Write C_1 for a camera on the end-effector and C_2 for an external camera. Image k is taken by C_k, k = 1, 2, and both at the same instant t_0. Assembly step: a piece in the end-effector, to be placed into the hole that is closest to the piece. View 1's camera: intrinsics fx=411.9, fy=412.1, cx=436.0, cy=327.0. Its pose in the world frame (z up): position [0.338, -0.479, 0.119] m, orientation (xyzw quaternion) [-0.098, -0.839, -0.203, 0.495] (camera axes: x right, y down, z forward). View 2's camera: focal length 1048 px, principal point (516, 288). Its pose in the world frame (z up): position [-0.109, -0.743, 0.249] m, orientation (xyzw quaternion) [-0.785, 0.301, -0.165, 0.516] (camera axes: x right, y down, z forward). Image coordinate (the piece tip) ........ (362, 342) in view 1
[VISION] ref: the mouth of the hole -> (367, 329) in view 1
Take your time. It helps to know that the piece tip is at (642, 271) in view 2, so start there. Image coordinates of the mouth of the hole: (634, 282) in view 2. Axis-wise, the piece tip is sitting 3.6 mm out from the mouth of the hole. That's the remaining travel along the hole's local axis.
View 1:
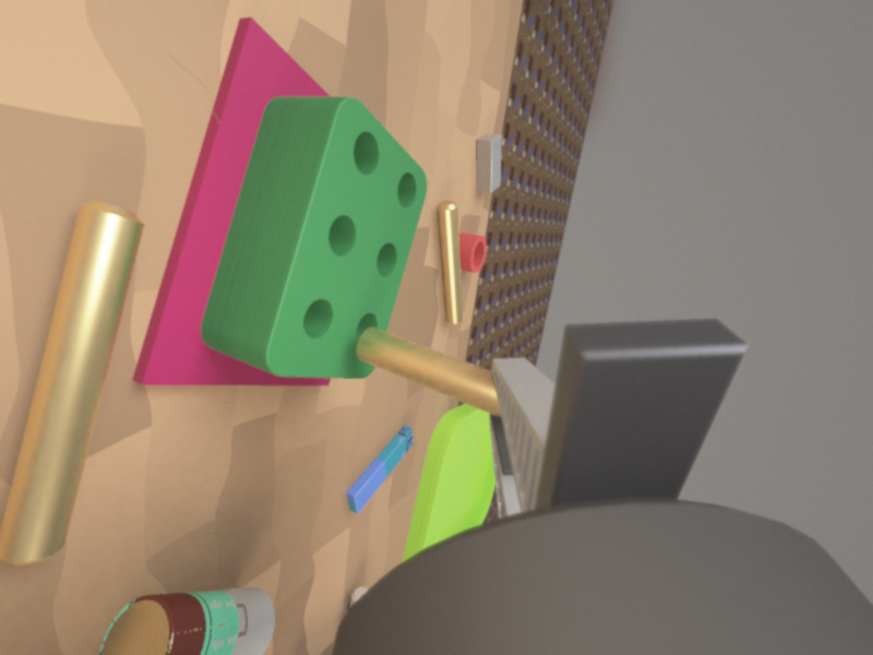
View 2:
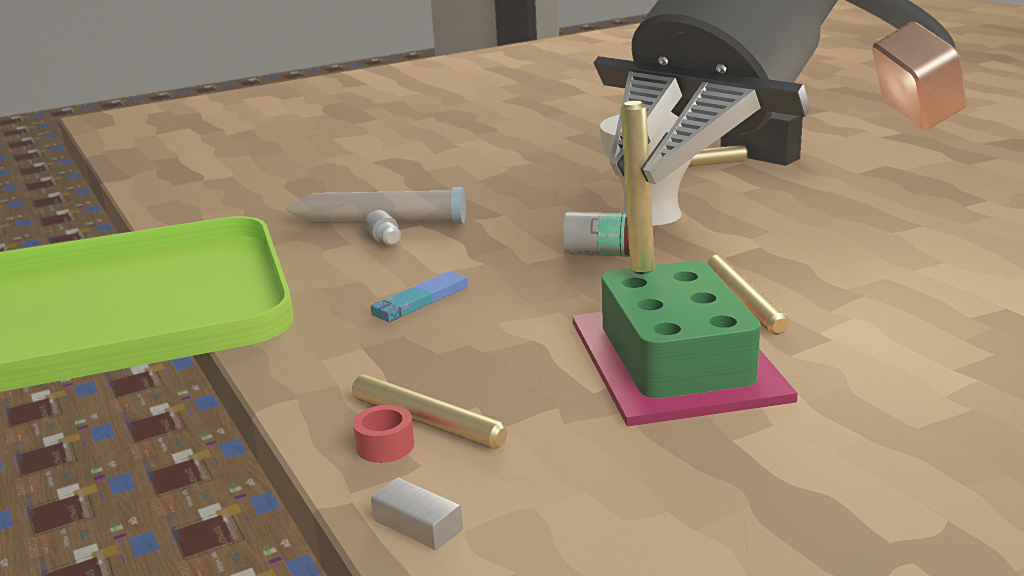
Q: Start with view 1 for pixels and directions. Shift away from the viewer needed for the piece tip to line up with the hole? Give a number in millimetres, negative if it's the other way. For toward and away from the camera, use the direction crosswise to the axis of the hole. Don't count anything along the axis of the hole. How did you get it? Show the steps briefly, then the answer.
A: View 1: tip at (362, 342), hole at (367, 329)
View 2: tip at (642, 271), hole at (634, 282)
Let g be the gap along the axis, d the offset away from view 1's camera, and s the offset downward in view 1
s ≈ 4.7 mm
In view 1 it looks -0.1 mm out along the axis: 0.83 g + 0.56 d - 0.01 s = -0.1
In view 2 it looks 4.2 mm across the axis (right is positive): -0.98 d - 0.21 s = 4.2
Solving: g = 3.5 mm, d = -5.3 mm
So: 5.3
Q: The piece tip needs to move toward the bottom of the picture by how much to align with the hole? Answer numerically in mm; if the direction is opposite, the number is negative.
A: -4.7
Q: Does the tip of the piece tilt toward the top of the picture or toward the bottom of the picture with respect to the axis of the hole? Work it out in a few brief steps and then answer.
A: Tip at (362, 342)
30 mm back along its center line: (438, 371)
If it were straight, that would be at (438, 366)
The difference has a component of 4.7 px toward the bottom of the picture
At about 3.17 px/mm, that's 4.7 / 3.17 = 1.5 mm
Its back end leans asin(1.5 / 30) = 3° that way, so its tip points toward the top of the picture
So: Up
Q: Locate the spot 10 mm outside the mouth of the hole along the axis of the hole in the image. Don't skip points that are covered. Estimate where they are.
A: (389, 336)
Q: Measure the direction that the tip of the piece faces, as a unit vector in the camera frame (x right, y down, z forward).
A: [-0.87, -0.30, 0.39]
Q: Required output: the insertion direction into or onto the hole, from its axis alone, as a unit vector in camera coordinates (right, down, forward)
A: [-0.87, -0.24, 0.43]
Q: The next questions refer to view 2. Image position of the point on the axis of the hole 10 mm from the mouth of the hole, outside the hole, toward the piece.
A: (634, 264)
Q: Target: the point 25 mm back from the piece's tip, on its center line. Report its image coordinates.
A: (640, 223)
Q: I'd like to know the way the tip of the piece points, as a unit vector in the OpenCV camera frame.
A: [0.10, 0.92, 0.37]
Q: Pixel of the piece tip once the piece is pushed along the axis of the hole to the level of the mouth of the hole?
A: (642, 277)
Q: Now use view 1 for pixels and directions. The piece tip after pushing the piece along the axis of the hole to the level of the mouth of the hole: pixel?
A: (354, 339)
